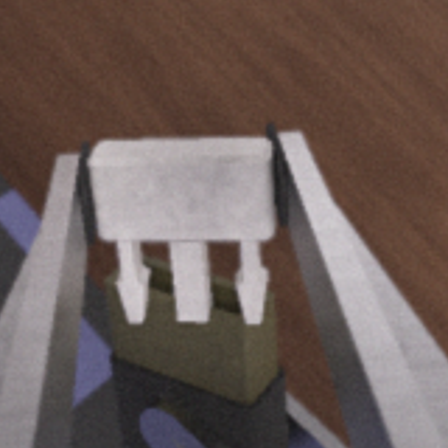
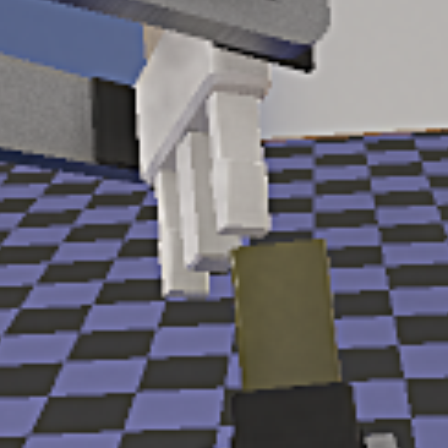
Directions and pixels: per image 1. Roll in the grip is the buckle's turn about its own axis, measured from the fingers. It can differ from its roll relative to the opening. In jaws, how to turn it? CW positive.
-11°
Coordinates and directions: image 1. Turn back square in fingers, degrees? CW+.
-11°
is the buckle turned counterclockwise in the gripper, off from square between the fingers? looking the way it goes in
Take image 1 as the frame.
no
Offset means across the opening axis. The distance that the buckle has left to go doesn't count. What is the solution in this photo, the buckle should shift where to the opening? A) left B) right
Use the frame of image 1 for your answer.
A
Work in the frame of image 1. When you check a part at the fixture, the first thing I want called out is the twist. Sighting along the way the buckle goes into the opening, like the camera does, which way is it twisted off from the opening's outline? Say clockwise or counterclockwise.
counterclockwise
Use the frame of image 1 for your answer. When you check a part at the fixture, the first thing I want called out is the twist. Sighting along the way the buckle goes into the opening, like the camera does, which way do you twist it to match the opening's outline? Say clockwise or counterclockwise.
clockwise
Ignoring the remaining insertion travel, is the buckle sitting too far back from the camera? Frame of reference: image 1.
No.
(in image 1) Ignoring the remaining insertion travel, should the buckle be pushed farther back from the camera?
Yes.
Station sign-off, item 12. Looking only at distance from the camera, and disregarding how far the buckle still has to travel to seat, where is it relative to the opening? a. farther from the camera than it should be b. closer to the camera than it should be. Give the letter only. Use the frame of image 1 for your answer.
b
